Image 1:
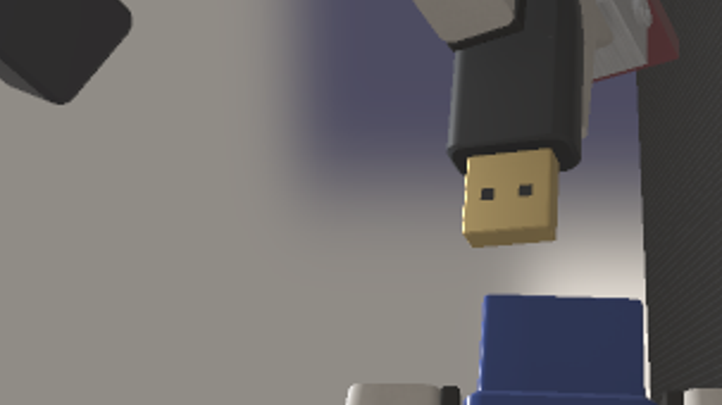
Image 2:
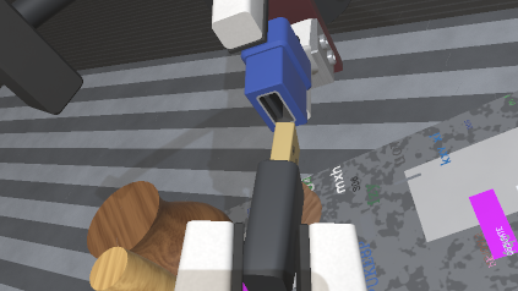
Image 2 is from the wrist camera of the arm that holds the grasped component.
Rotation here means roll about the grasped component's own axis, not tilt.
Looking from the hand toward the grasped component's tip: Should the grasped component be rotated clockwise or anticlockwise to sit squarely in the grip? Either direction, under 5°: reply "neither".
Clockwise
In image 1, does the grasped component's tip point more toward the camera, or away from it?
Toward
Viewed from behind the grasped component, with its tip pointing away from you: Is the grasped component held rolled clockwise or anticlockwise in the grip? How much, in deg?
Anticlockwise, 11°
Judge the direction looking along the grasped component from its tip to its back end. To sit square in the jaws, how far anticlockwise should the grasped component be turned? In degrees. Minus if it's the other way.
11
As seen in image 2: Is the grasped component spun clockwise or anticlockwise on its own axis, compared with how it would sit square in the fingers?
Anticlockwise
